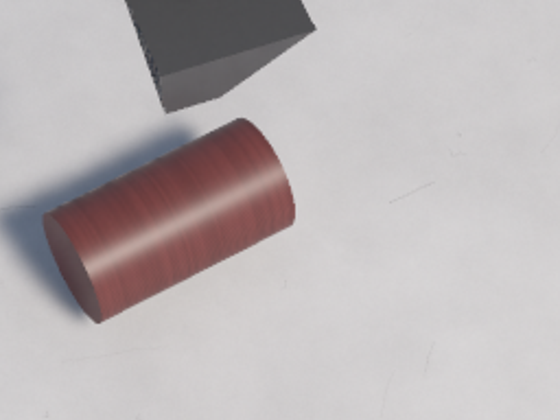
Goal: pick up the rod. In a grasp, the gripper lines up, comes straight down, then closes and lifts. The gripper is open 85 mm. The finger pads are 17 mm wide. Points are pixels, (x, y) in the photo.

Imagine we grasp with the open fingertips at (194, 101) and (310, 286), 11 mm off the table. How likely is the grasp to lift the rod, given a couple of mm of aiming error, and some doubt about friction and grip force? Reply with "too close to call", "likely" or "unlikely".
likely
